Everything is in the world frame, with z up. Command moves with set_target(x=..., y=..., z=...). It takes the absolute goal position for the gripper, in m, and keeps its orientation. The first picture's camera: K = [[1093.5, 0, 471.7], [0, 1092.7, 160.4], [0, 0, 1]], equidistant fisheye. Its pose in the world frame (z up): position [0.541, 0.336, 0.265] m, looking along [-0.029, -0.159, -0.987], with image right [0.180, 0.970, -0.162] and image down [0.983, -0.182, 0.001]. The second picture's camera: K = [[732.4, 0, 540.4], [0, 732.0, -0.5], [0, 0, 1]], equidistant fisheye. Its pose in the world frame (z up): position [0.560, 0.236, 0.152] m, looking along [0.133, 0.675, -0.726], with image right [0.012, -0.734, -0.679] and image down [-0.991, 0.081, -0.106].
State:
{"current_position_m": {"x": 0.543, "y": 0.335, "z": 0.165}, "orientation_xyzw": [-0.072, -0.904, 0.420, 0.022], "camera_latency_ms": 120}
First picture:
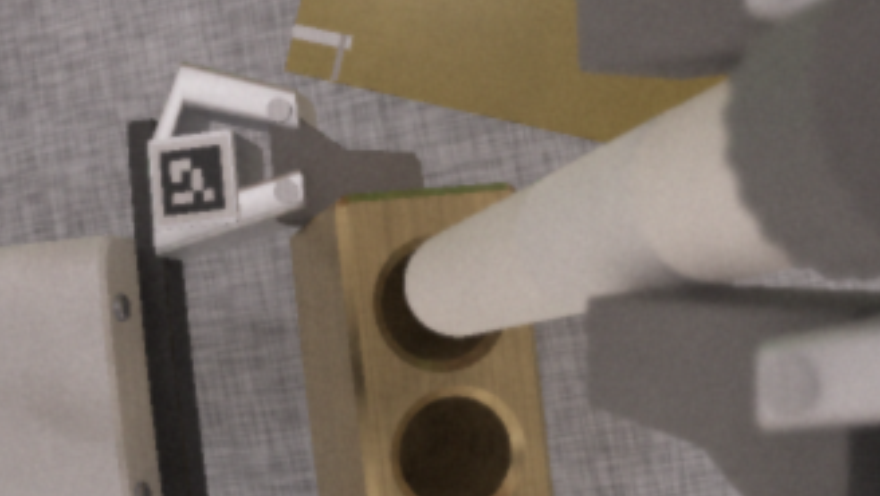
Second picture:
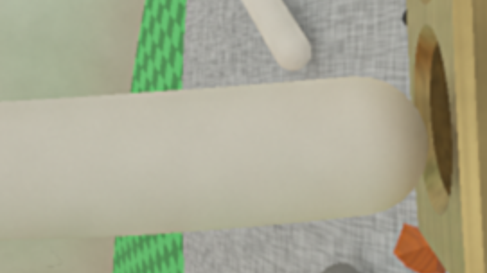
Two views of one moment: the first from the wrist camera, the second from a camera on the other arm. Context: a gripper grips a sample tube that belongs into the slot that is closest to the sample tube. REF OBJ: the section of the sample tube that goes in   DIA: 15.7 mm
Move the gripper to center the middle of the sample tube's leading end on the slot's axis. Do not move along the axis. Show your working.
Now at {"x": 0.543, "y": 0.335, "z": 0.165}
Move by {"x": 0.002, "y": 0.000, "z": 0.000}
x: 0.543 + 0.002 = 0.545
y: 0.335 + 0.000 = 0.335
z: 0.165 + 0.000 = 0.165
Answer: set_target(x=0.545, y=0.335, z=0.165)
